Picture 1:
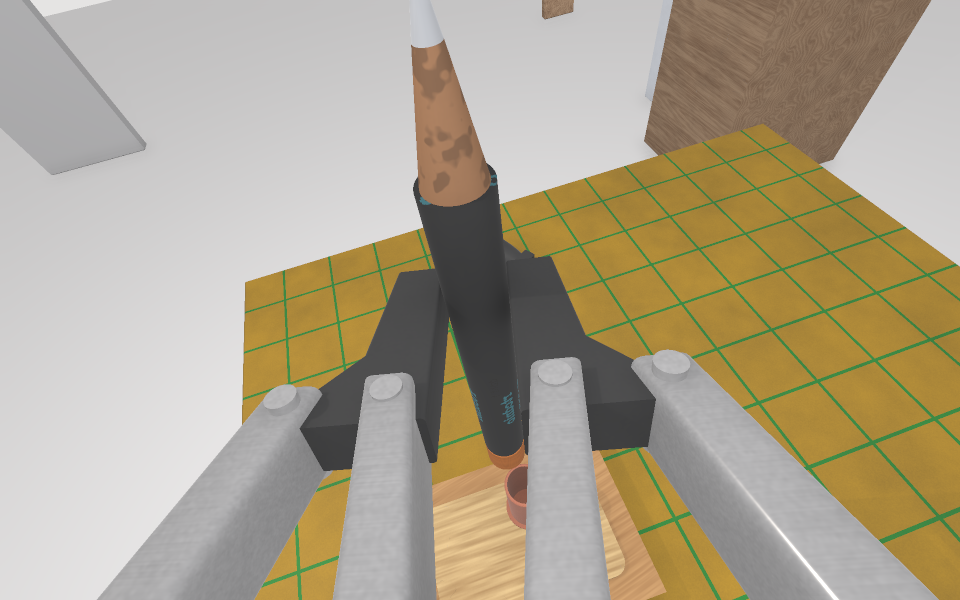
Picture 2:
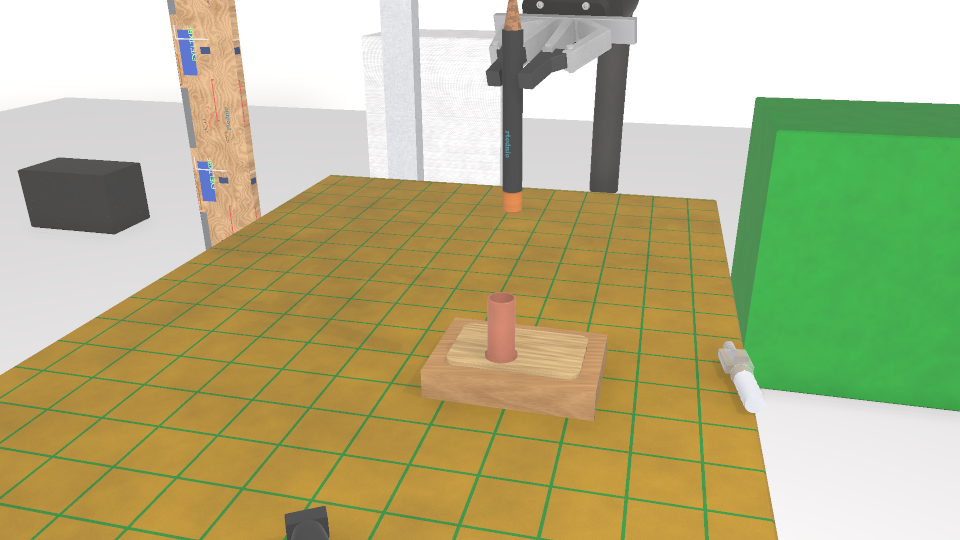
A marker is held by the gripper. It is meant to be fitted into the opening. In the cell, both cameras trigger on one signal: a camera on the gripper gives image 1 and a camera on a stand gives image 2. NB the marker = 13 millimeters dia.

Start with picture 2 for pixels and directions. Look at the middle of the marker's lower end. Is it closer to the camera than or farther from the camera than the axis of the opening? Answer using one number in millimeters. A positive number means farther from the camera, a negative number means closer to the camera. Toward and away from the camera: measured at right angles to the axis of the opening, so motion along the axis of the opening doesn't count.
2

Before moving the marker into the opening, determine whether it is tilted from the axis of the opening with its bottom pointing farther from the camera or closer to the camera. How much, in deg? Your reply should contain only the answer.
1.5 degrees farther

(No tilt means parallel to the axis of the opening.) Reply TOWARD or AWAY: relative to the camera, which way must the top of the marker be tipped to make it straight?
AWAY

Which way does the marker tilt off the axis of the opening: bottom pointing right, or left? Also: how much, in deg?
0.7 degrees right
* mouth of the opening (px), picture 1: [525, 484]
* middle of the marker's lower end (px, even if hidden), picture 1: [506, 452]
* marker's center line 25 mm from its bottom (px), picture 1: [501, 424]
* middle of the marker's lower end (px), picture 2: [512, 210]
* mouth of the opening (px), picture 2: [501, 297]
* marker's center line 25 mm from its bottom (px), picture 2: [512, 174]
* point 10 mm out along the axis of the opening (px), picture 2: [501, 284]
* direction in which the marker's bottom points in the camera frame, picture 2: [0.01, 0.91, 0.41]
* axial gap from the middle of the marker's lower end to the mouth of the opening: 64 mm
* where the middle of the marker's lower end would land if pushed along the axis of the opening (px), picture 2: [511, 296]
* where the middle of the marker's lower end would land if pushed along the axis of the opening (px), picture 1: [515, 495]

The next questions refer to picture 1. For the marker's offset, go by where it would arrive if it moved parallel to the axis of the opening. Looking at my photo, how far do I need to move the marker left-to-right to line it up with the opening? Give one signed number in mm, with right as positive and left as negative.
+5 mm

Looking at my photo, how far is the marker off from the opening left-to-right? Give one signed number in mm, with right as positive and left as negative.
-5 mm
